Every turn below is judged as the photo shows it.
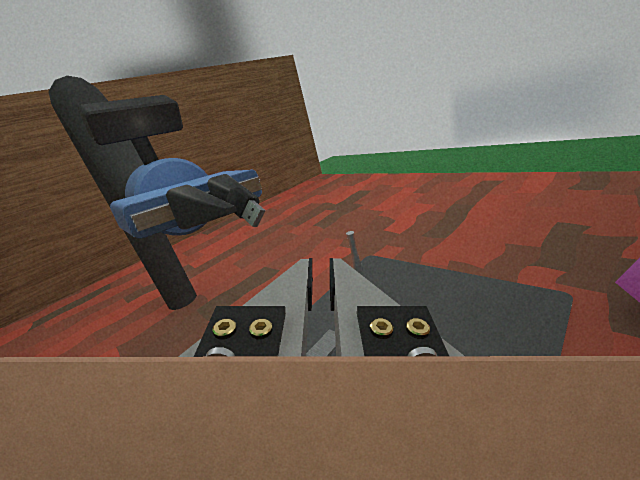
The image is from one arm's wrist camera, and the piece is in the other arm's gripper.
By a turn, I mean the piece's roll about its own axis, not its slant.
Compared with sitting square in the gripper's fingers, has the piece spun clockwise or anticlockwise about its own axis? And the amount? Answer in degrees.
Clockwise, 29°
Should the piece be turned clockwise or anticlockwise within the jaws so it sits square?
Anticlockwise
